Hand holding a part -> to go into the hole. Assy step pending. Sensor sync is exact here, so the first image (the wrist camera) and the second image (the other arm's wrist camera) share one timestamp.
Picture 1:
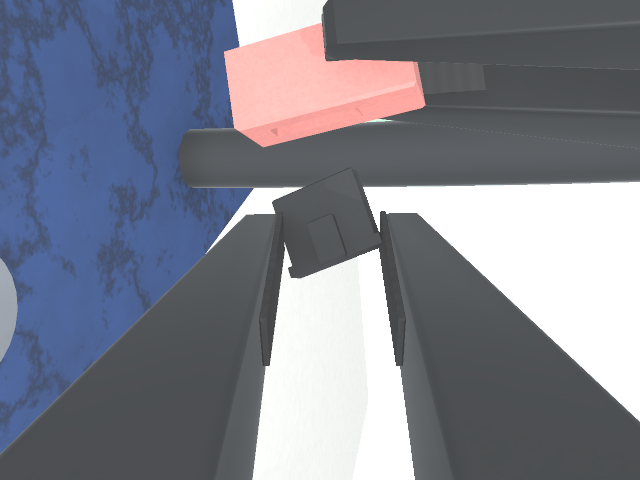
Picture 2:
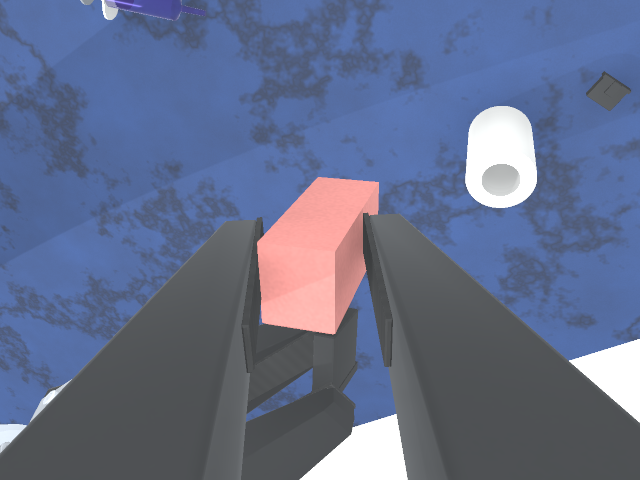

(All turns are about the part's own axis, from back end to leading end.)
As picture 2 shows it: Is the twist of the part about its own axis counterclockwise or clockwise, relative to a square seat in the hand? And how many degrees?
clockwise, 20 degrees

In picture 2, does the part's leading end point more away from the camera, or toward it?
toward

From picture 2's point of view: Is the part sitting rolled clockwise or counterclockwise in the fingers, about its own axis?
clockwise

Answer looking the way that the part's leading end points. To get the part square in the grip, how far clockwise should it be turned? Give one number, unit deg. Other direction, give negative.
20
